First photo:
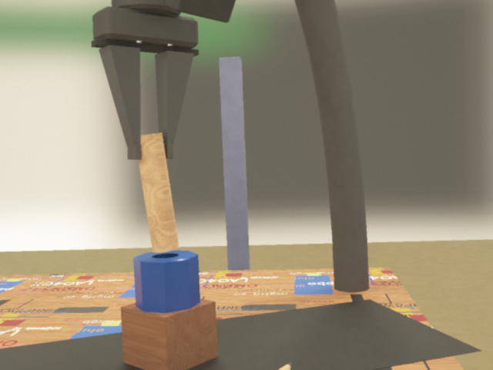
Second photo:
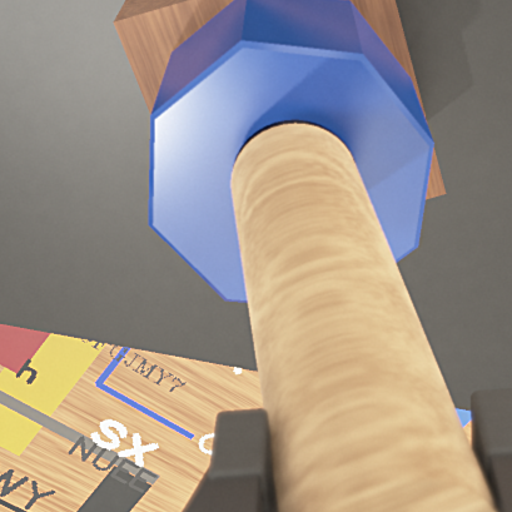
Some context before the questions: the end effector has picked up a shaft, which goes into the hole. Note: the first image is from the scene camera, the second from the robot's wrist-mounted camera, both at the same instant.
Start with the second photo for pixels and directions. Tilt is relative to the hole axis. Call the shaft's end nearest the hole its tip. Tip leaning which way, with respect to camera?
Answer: Toward the camera.
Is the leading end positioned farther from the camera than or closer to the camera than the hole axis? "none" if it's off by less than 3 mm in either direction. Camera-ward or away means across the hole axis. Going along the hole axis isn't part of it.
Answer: none
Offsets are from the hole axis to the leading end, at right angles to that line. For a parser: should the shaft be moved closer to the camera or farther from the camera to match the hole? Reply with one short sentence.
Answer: It should be moved farther from the camera.
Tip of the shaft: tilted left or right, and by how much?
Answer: Left by 5.6°
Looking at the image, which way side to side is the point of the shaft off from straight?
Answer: Left
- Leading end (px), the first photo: [165, 249]
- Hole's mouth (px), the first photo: [165, 255]
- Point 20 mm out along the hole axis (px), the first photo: [164, 236]
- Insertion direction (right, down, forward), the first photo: [0.04, 1.00, 0.06]
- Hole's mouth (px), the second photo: [295, 180]
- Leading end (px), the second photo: [294, 183]
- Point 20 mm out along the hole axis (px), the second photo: [296, 216]
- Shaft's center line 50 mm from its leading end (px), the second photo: [326, 297]
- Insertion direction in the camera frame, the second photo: [-0.11, -0.49, 0.86]
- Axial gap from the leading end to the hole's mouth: 6.9 mm
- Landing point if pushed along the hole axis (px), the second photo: [294, 172]
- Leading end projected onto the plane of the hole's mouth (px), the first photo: [166, 255]
